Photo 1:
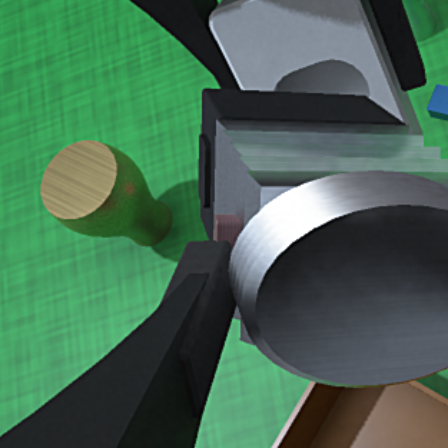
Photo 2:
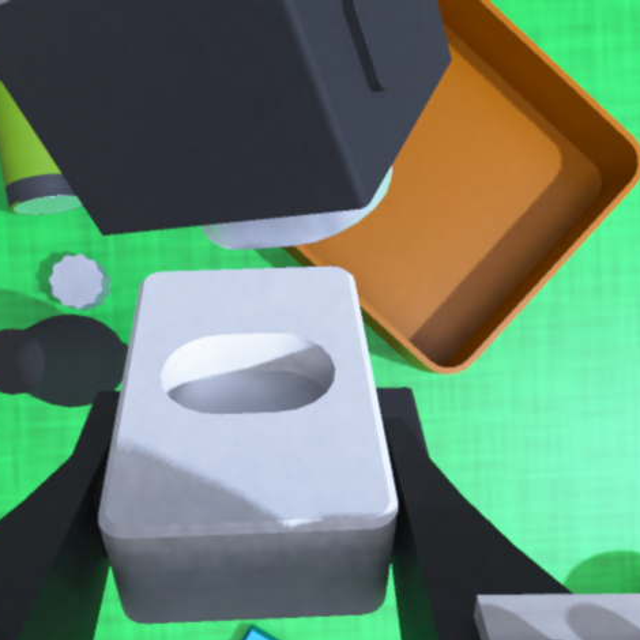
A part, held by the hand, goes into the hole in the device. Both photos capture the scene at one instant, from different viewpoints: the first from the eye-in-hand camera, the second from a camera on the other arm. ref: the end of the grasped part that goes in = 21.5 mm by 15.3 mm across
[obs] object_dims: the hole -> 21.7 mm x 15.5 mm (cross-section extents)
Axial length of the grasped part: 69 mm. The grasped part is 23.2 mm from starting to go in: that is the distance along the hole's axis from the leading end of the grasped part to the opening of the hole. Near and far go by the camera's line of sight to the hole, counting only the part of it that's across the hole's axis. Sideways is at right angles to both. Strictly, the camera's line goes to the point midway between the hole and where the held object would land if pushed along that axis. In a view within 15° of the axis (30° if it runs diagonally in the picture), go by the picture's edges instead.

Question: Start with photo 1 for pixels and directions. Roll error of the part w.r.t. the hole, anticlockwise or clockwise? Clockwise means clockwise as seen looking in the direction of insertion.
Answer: Clockwise

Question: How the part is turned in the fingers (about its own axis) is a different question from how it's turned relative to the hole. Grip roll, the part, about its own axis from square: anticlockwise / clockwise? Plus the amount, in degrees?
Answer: 9° clockwise

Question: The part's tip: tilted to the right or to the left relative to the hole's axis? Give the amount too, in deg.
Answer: 16° left

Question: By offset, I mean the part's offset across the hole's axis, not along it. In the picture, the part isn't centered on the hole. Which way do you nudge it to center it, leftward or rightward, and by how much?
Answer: Rightward, 5.4 mm

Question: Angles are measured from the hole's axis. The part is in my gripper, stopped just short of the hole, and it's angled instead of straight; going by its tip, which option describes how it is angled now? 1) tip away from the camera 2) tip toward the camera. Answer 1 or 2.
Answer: 1

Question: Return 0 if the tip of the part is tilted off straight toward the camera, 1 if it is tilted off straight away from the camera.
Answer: 1

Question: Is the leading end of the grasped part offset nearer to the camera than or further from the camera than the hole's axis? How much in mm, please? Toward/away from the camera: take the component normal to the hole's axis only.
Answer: 2.9 mm further

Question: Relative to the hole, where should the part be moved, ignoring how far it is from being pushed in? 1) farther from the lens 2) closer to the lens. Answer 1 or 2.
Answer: 2
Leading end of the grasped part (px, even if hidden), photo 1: (277, 147)
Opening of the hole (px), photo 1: (321, 99)
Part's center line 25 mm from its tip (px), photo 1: (307, 186)
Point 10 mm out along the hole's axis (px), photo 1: (316, 116)
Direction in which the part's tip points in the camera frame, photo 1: [-0.36, -0.37, 0.86]
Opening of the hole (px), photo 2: (248, 371)
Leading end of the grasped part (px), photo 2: (296, 203)
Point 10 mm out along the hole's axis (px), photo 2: (244, 304)
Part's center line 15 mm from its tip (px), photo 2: (235, 65)
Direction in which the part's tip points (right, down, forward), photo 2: [0.38, 0.67, 0.64]
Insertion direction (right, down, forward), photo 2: [0.01, 0.74, 0.67]
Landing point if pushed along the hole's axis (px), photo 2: (297, 375)
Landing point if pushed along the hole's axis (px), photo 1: (293, 103)

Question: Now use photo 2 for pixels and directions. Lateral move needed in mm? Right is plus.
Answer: -6.0 mm

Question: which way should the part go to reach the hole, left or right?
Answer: left
